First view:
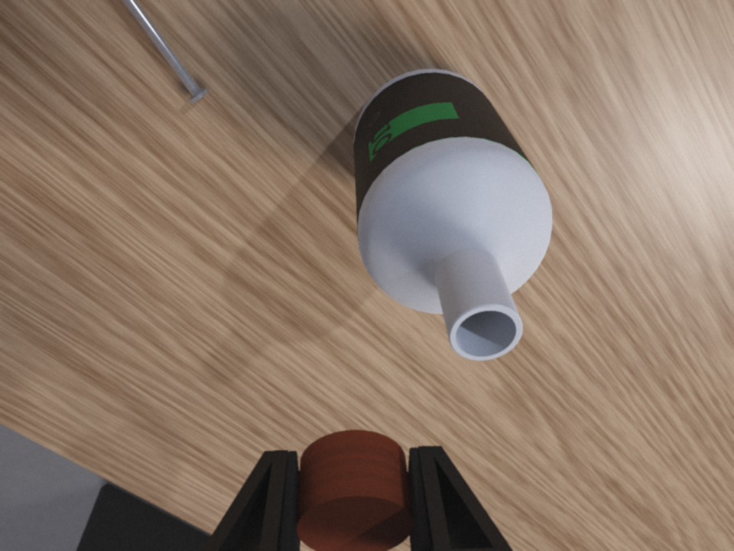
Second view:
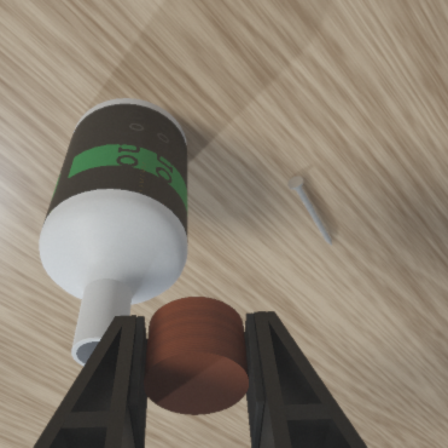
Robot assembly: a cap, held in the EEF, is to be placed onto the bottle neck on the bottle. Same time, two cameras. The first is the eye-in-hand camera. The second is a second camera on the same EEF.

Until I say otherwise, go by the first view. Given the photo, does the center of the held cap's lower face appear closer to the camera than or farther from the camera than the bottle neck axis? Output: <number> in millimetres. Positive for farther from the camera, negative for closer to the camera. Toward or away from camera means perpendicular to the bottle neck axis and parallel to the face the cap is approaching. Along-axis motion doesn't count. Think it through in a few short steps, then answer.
The first view: leading end at (353, 461), bottle neck at (485, 334)
The second view: leading end at (196, 328), bottle neck at (98, 354)
Let g be the gap along the axis, d the offset away from the first view's camera, and s the offset to the right in the first view
s ≈ -27.0 mm
In the first view it looks 15.6 mm out along the axis: 0.68 g + 0.72 d + 0.14 s = 15.6
In the second view it looks -6.7 mm out along the axis: 0.84 g - 0.51 d + 0.19 s = -6.7
Solving: g = 9.2 mm, d = 18.2 mm
Answer: 18.2
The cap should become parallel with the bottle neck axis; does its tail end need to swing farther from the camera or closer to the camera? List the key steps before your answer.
If it were straight, the cap would be seen about 53° from end-on
It's seen about 56° from end-on
Its tail end leans 56 - 53 = 3° farther from the camera, so its leading end points closer to the camera
Answer: Closer
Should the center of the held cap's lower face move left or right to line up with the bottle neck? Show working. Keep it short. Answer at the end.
Leading end at (353, 461), bottle neck at (485, 334)
Gap along the axis ≈ 9.3 mm
Pushed straight on, it lands at (352, 422)
Its miss has a component of 144.4 px left
Scale that way ≈ 5.35 px/mm
Offset = 144.4 / 5.35 = 27.0 mm
Answer: Right
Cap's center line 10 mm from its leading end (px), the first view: (354, 512)
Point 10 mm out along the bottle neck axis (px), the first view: (498, 375)
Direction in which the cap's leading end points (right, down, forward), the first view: [-0.05, -0.61, 0.79]
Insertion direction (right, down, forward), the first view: [-0.04, -0.58, 0.82]
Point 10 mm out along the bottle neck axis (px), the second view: (92, 394)
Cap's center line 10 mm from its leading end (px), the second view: (196, 371)
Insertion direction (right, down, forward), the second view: [-0.04, -0.58, 0.81]
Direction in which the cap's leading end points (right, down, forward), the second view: [-0.02, -0.55, 0.84]
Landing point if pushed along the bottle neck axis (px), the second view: (195, 291)
